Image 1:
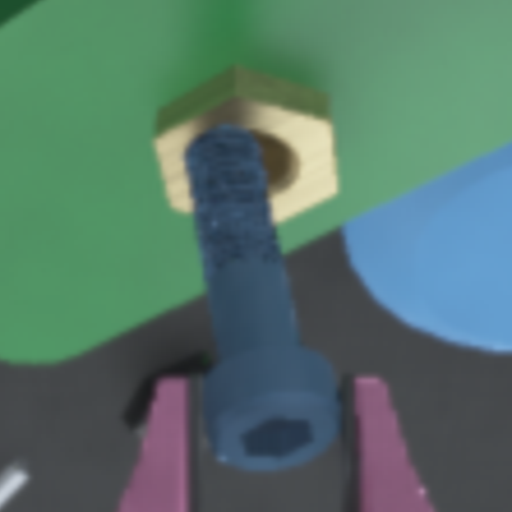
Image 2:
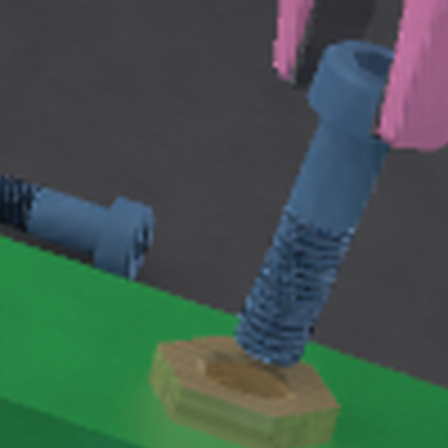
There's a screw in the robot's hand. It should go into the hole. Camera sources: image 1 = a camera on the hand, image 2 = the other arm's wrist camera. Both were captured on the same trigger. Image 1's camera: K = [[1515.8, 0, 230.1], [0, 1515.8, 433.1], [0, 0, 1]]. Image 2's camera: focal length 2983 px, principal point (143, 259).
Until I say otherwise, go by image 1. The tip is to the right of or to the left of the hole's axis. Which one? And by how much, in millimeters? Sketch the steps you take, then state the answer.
Tip at (220, 151), hole at (248, 166)
Gap along the axis ≈ 1.7 mm
Pushed straight in, it lands at (220, 138)
Its miss has a component of 27.4 px left
Scale that way ≈ 9.68 px/mm
Offset = 27.4 / 9.68 = 2.8 mm
Answer: left, 2.8 mm

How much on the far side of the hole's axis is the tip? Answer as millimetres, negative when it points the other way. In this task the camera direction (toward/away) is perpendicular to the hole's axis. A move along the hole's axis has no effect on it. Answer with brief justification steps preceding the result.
Image 1: tip at (220, 151), hole at (248, 166)
Image 2: tip at (267, 347), hole at (248, 375)
Let g be the gap along the axis, d the offset away from image 1's camera, and s the offset to the right in image 1
s ≈ -2.8 mm
In image 1 it looks -1.6 mm out along the axis: 0.74 g + 0.68 d + 0.01 s = -1.6
In image 2 it looks 3.4 mm out along the axis: 0.93 g - 0.25 d - 0.26 s = 3.4
Solving: g = 1.7 mm, d = -4.2 mm
Answer: -4.2

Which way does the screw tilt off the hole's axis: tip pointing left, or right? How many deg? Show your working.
Tip at (220, 151)
30 mm back along its center line: (268, 393)
If it were straight, that would be at (219, 395)
The difference has a component of 49.3 px right
At about 11.0 px/mm, that's 49.3 / 11.0 = 4.5 mm
Its back end leans asin(4.5 / 30) = 9° that way, so its tip points left
Answer: left, 9°
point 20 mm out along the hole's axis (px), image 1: (249, 320)
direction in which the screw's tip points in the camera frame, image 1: [-0.15, -0.83, 0.53]
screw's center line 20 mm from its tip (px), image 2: (332, 190)
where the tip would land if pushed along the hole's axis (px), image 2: (262, 361)

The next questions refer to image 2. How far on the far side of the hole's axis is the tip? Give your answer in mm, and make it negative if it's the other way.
5.0

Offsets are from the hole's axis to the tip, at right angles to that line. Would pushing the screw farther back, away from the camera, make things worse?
Yes
